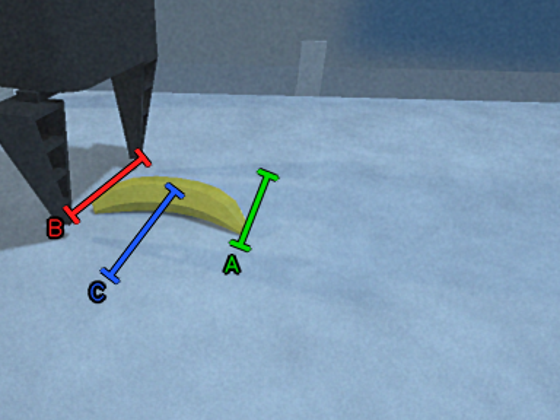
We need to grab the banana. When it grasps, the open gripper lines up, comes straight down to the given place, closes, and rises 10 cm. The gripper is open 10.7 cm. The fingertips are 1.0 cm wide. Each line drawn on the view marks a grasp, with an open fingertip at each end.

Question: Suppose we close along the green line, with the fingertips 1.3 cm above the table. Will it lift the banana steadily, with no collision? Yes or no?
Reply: No
